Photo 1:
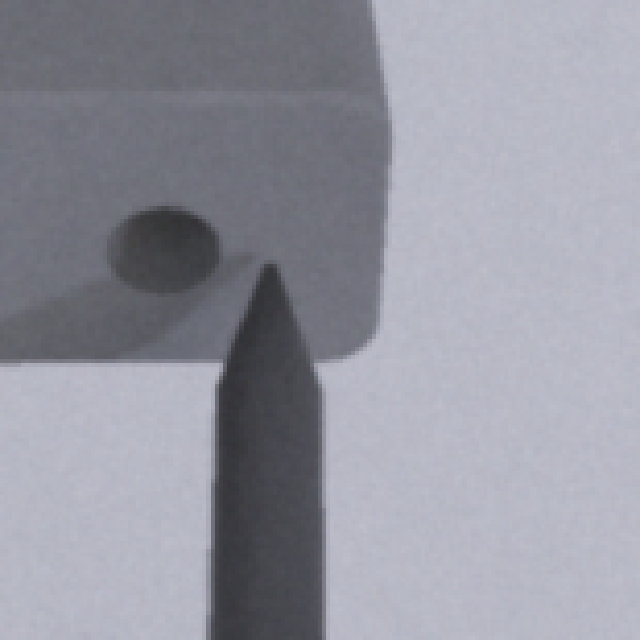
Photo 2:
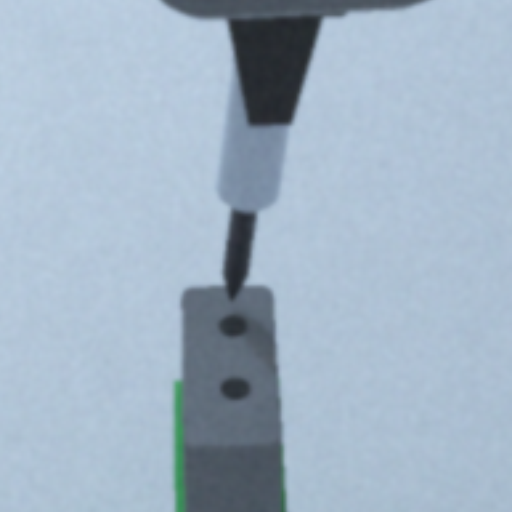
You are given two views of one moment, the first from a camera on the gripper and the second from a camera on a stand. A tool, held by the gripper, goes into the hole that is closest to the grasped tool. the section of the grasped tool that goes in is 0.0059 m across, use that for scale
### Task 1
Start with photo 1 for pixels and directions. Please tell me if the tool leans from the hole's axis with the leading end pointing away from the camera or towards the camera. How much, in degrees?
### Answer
towards, 5 degrees

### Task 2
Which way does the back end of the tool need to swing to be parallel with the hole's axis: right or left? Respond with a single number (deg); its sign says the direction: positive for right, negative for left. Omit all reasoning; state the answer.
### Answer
5

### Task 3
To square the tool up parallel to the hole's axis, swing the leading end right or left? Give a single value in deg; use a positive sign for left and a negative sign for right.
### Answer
5

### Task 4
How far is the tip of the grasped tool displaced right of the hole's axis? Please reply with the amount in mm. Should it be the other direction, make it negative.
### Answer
6.0

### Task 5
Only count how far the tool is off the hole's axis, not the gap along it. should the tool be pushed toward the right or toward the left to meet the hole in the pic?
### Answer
toward the left
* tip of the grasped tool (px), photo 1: (270, 268)
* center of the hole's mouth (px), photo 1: (163, 251)
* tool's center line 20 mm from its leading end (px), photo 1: (267, 572)
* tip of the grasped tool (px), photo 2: (231, 300)
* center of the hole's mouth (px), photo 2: (233, 326)
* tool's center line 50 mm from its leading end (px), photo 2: (254, 140)
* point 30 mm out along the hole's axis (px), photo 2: (233, 223)
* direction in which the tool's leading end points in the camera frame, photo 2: [-0.11, 0.79, 0.61]
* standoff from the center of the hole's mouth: 1.6 mm
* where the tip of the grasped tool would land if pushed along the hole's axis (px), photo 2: (231, 306)
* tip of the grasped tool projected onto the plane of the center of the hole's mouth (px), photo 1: (268, 248)
